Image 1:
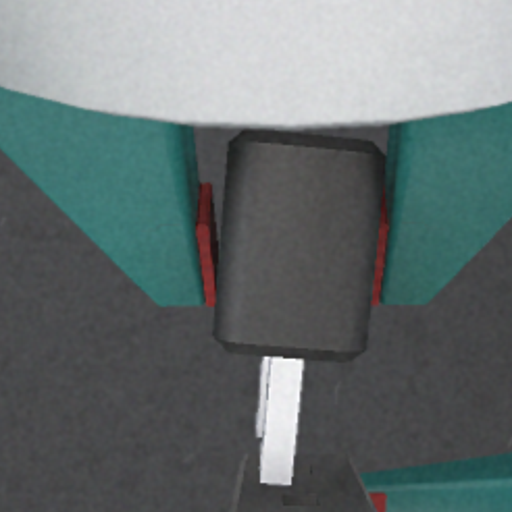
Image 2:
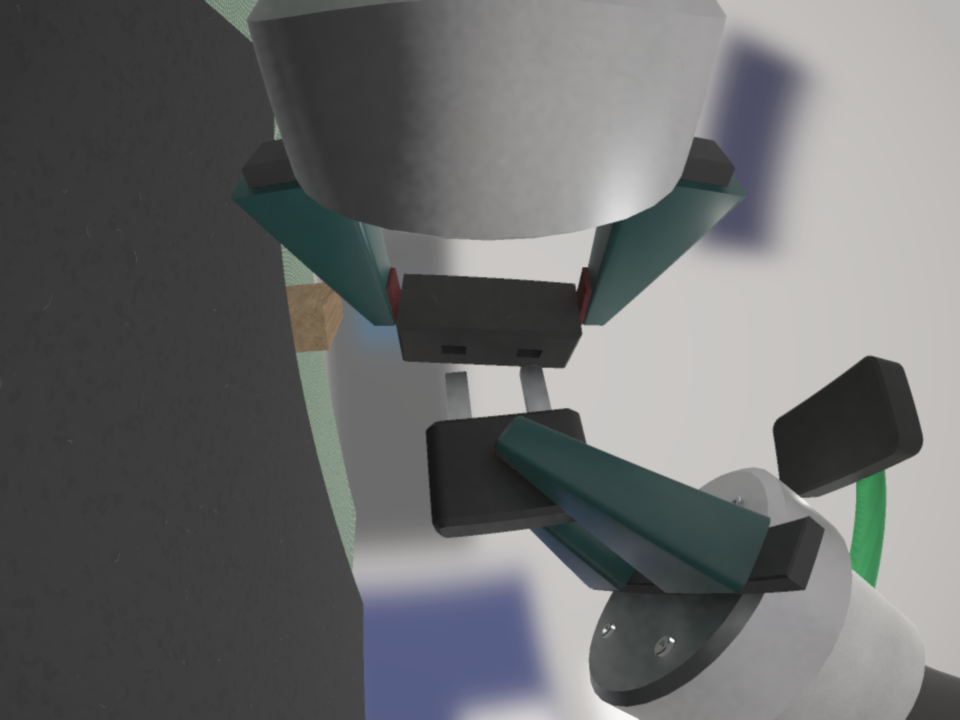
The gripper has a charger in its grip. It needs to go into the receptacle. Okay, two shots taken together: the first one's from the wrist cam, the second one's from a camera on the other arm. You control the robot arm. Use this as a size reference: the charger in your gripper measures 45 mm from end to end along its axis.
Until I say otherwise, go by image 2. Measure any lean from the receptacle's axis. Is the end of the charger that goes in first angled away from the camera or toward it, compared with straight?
away

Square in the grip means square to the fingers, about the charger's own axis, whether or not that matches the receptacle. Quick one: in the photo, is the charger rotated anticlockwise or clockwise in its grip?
It's rotated anticlockwise in its grip.

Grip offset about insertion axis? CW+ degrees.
-3°

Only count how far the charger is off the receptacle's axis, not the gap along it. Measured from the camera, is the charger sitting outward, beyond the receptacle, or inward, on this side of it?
Outward

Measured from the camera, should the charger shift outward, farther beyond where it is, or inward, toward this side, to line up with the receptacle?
Inward

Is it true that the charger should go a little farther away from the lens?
No

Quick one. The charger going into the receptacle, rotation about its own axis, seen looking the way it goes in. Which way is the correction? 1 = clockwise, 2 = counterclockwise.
1

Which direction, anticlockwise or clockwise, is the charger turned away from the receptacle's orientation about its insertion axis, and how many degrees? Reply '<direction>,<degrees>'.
anticlockwise,3

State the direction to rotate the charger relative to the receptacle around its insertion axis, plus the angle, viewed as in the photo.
clockwise, 3°

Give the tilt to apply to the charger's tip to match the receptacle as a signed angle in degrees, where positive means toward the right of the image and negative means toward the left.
+8°
